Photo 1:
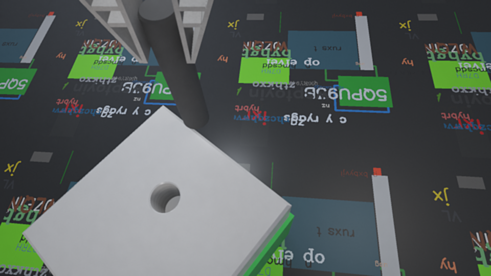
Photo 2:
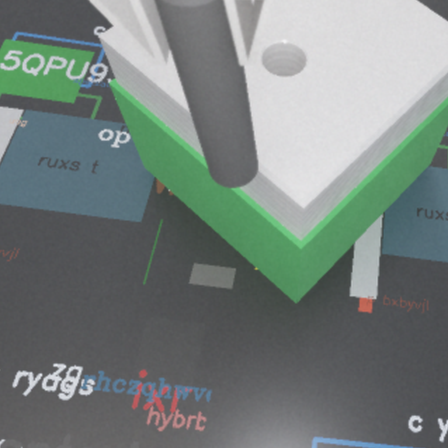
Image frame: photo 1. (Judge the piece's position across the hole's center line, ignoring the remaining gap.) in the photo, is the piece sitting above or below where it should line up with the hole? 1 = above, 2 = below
1
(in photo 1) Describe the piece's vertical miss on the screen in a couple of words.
Too far up
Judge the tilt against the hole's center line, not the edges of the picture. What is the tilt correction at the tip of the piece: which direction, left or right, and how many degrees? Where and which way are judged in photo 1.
Right, 2°
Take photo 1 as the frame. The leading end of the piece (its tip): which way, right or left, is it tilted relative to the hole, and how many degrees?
Left, 2°
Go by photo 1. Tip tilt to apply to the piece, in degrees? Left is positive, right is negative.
-2°
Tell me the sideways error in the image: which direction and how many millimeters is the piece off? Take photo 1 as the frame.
Right, 12 mm
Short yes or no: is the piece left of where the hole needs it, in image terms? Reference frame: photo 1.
No
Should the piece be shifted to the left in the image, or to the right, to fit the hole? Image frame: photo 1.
It should be shifted to the left.
